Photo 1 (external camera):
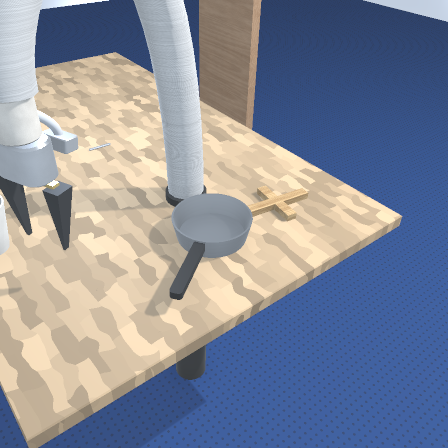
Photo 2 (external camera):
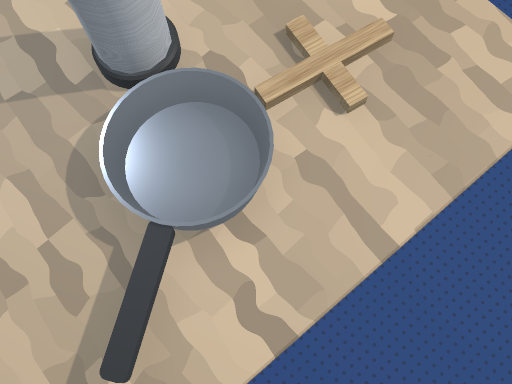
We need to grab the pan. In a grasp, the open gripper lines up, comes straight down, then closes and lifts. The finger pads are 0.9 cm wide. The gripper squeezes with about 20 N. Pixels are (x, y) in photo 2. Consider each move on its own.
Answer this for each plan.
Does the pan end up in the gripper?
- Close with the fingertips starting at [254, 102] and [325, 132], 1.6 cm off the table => No.
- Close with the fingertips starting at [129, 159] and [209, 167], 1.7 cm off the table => No.
